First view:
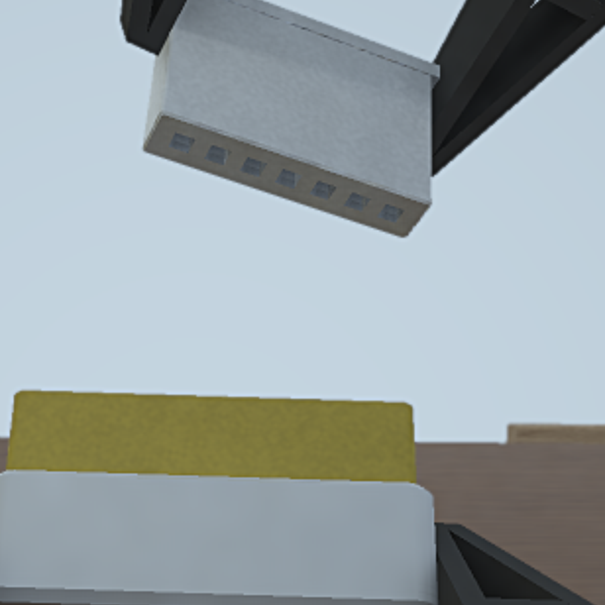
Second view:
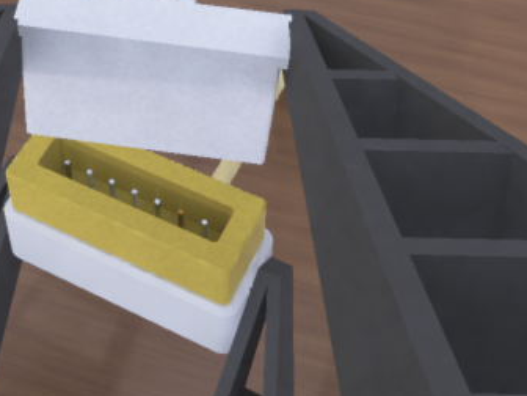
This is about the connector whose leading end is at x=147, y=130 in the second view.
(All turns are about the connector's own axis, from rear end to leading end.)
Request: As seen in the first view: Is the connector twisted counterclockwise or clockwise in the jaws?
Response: Counterclockwise

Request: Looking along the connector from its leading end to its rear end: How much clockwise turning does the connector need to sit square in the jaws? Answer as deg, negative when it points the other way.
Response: +7
